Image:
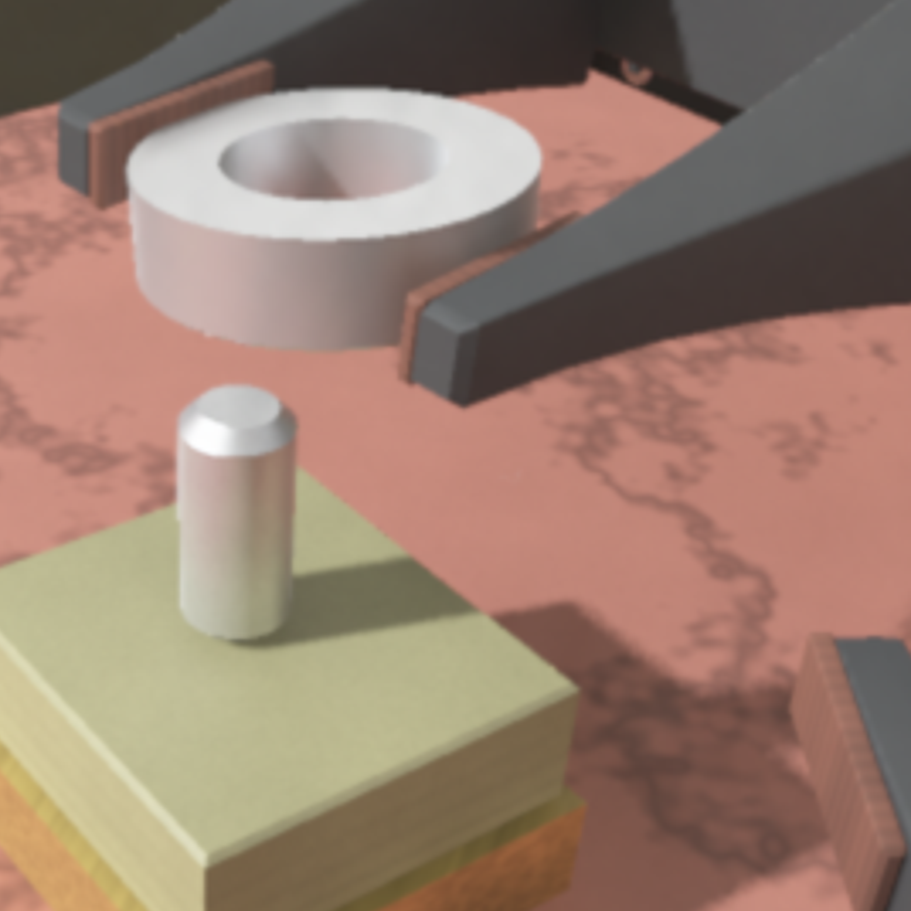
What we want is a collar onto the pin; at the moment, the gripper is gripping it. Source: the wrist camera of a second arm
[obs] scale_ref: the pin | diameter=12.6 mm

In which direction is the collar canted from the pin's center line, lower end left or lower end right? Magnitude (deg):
4° right
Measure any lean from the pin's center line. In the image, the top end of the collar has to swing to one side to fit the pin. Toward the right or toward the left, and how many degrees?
Toward the right, 4°
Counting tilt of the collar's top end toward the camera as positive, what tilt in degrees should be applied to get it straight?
4°
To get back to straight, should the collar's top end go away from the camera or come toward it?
Toward
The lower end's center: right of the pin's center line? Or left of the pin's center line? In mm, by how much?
9.0 mm right
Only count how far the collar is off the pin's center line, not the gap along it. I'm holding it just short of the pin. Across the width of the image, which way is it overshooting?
To the right.
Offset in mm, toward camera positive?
6.7 mm
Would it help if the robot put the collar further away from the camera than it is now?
Yes
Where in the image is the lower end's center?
[334, 264]
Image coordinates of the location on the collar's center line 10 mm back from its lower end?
[333, 157]
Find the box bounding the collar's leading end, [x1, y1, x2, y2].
[138, 190, 533, 352]
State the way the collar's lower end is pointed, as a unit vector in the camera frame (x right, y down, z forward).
[0.04, 0.77, 0.64]
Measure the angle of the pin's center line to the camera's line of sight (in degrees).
59
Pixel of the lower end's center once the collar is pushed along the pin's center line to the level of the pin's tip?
[325, 444]
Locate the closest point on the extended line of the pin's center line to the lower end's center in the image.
[240, 229]
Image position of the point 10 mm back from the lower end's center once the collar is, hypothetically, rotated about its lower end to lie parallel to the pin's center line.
[340, 160]
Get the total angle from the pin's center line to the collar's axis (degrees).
5
